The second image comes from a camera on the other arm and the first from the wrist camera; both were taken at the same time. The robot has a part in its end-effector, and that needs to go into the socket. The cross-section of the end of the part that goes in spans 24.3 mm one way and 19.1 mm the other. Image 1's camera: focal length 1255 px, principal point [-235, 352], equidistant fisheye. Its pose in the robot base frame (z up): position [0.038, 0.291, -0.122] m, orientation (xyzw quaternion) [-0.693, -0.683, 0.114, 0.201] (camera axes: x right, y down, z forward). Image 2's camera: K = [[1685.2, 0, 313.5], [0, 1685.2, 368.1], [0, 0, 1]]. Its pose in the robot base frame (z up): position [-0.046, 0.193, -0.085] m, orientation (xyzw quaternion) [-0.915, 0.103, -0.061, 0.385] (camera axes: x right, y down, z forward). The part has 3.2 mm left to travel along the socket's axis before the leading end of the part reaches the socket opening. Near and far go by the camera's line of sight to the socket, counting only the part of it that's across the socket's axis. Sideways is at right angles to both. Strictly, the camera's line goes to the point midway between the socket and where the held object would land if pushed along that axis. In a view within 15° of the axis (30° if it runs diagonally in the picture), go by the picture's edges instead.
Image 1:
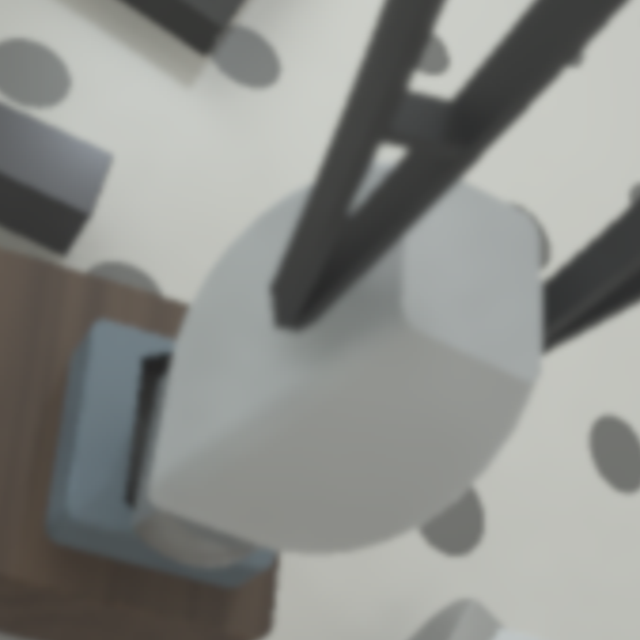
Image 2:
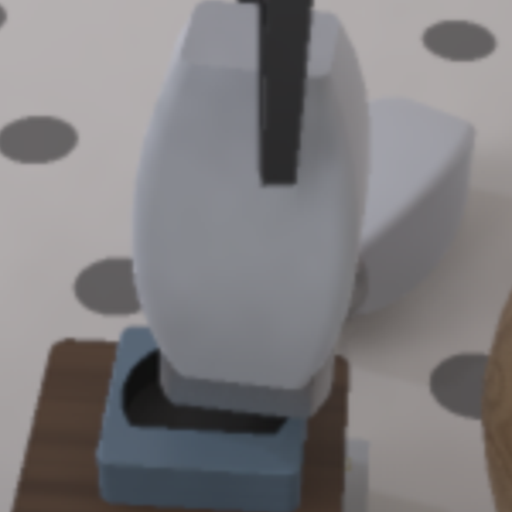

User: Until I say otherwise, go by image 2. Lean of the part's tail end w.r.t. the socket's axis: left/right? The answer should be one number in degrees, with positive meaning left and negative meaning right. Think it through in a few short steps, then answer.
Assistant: Tip at [246, 380]
30 mm back along its center line: [253, 207]
If it were straight, that would be at [247, 215]
The difference has a component of 7.0 px right
At about 7.7 px/mm, that's 7.0 / 7.7 = 0.9 mm
Its tail end leans asin(0.9 / 30) = 2° that way, so its tip points left
Answer: -2
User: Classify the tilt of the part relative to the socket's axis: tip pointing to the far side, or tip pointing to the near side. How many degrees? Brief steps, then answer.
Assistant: Tip at [246, 380]
30 mm back along its center line: [253, 207]
If it were straight, that would be at [247, 215]
The difference has a component of 8.3 px to the far side
At about 4.85 px/mm, that's 8.3 / 4.85 = 1.7 mm
Its tail end leans asin(1.7 / 30) = 3° that way, so its tip points to the near side
Answer: near side, 3°
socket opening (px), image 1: [184, 441]
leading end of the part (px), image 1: [192, 472]
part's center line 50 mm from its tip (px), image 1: [441, 293]
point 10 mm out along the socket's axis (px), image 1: [218, 410]
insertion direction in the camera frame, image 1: [-0.12, 0.44, 0.89]
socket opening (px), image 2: [207, 395]
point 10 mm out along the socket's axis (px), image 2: [206, 344]
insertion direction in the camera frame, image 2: [-0.03, 0.72, 0.70]
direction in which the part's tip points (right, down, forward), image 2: [-0.06, 0.76, 0.65]
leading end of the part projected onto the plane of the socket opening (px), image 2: [245, 396]
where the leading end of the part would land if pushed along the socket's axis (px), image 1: [182, 481]
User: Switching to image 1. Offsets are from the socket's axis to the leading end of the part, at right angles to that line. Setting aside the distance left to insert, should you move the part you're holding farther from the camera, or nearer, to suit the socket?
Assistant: Farther
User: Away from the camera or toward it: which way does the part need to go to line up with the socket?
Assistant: away
